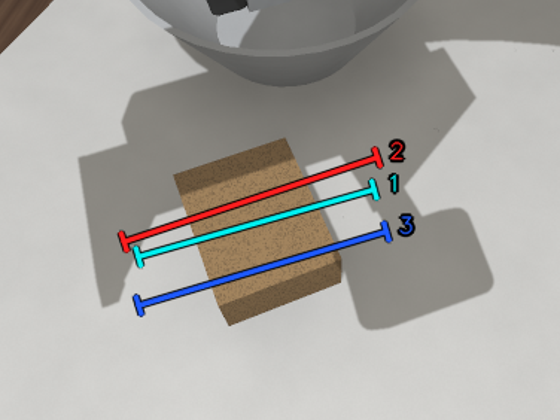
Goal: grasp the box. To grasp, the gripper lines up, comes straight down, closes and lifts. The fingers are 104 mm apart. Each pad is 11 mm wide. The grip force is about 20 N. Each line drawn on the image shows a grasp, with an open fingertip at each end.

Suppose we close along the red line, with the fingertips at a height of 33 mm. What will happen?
The fingers miss it, and close on air.
